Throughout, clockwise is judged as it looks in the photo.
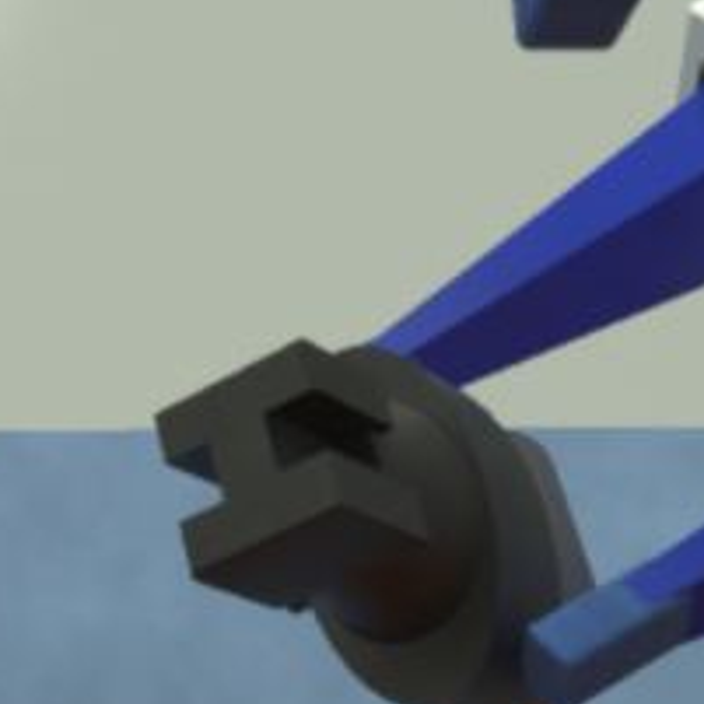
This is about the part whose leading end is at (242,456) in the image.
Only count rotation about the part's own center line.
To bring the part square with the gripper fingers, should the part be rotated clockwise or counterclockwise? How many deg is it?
Counterclockwise, 29°
